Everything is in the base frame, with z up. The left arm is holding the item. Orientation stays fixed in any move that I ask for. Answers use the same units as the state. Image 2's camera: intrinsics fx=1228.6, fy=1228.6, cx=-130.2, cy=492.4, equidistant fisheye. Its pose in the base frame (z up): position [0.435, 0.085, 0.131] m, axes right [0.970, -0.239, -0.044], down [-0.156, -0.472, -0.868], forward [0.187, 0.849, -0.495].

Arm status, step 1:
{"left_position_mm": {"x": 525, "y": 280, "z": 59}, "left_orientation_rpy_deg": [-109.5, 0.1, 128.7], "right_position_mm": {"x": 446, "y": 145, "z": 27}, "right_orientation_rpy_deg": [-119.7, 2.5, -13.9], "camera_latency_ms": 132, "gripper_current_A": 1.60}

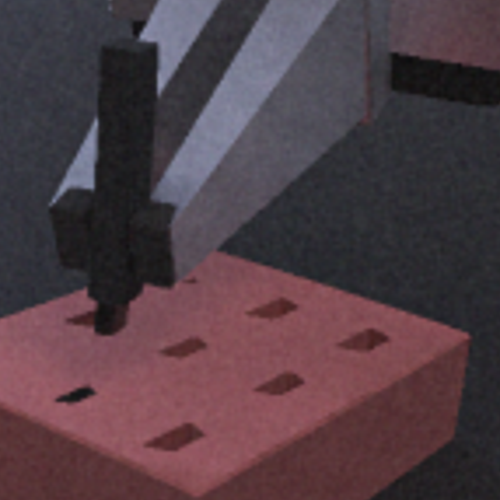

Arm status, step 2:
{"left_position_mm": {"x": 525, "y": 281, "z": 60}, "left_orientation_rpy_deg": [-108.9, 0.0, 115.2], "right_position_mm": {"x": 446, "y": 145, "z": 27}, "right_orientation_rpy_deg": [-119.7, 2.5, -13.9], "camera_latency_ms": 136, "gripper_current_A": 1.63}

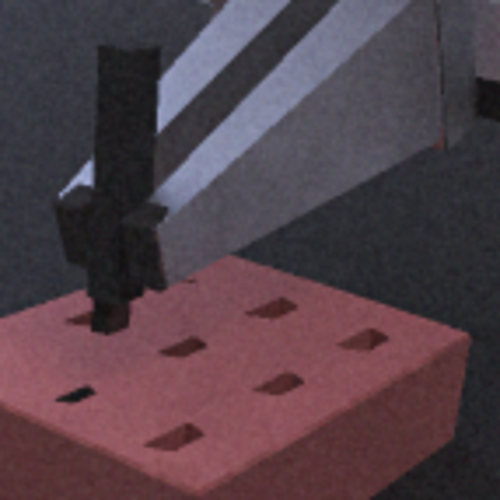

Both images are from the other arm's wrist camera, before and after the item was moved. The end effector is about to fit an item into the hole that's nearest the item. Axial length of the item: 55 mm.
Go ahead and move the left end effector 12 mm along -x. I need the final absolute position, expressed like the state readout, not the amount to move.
{"x": 513, "y": 281, "z": 60}
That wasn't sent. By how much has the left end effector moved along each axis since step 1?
{"x": 0, "y": 1, "z": 1}
